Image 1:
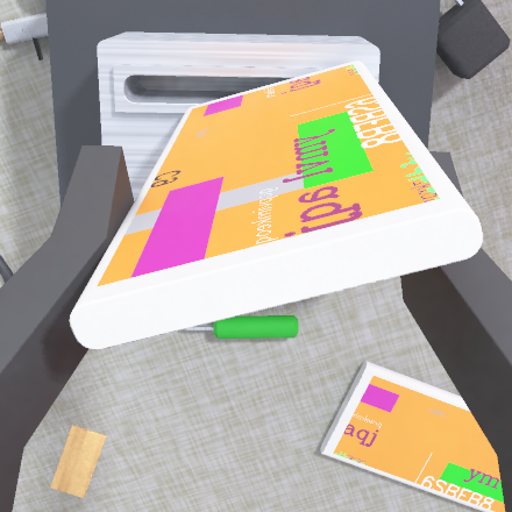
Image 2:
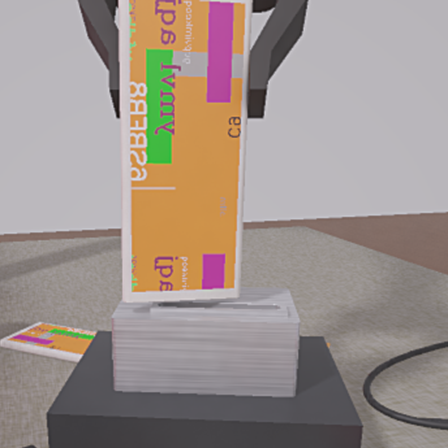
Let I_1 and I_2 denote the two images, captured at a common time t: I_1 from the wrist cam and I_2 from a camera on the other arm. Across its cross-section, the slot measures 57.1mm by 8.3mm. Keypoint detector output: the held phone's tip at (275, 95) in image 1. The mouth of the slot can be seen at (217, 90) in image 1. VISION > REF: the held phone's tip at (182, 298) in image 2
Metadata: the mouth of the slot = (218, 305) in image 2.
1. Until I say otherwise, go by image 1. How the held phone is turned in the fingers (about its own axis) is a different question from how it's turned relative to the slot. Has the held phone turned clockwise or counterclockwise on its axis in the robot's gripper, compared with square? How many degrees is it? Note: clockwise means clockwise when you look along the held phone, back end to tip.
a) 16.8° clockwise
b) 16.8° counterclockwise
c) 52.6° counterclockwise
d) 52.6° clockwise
b
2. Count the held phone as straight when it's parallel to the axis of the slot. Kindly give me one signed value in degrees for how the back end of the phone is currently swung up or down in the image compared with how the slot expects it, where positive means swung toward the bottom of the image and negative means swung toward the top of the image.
+2.2°
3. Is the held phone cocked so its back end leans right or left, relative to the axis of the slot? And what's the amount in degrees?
Left, 0.7°
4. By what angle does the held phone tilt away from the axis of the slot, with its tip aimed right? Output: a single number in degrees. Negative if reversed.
0.7
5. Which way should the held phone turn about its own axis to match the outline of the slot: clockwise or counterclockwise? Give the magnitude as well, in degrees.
Clockwise, 16.7°
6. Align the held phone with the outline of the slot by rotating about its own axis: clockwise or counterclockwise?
Clockwise
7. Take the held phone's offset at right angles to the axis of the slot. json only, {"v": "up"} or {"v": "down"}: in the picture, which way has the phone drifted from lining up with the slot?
{"v": "down"}
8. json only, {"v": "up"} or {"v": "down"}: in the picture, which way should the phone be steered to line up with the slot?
{"v": "up"}
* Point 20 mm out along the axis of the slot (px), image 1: (213, 100)
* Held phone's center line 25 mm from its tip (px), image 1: (274, 113)
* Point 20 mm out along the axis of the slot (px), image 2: (219, 264)
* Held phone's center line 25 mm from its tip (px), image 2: (182, 246)
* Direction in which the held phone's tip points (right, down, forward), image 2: [-0.01, 0.96, 0.27]
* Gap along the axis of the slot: 3 mm
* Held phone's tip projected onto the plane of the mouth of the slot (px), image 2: (182, 304)
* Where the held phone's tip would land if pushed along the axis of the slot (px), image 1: (275, 94)
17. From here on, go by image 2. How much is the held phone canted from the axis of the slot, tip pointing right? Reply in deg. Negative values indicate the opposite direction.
-0.7
